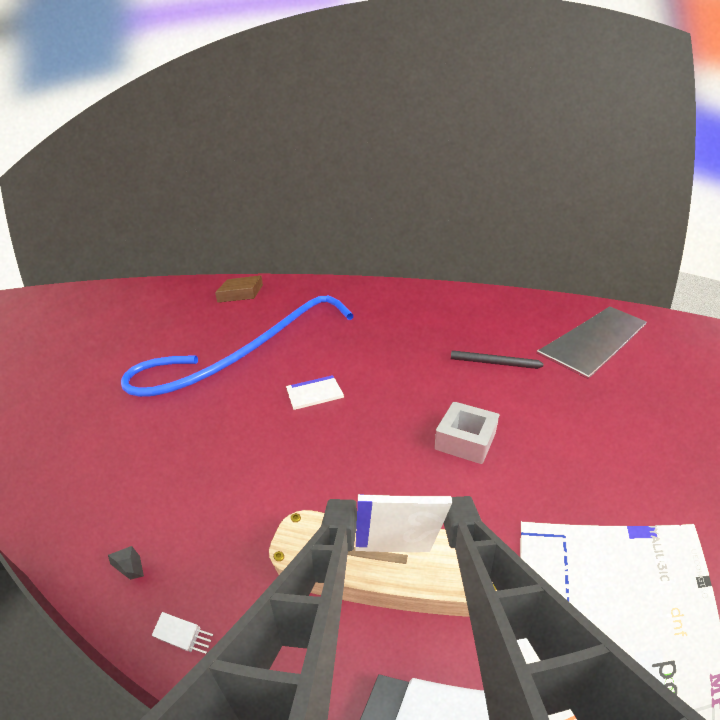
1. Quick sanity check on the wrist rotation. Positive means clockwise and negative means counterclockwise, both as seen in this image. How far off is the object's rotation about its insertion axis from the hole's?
-11°
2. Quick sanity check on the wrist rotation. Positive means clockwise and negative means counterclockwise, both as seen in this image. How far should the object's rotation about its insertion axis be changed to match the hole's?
11°
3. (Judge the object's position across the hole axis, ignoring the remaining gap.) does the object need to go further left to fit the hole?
yes
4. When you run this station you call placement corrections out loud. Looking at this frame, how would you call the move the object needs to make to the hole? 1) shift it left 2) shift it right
1
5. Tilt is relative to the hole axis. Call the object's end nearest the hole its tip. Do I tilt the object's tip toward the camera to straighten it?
Yes.
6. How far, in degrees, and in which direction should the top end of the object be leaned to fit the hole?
5° to the left
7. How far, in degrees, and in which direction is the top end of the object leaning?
5° to the right
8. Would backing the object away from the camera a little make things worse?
No
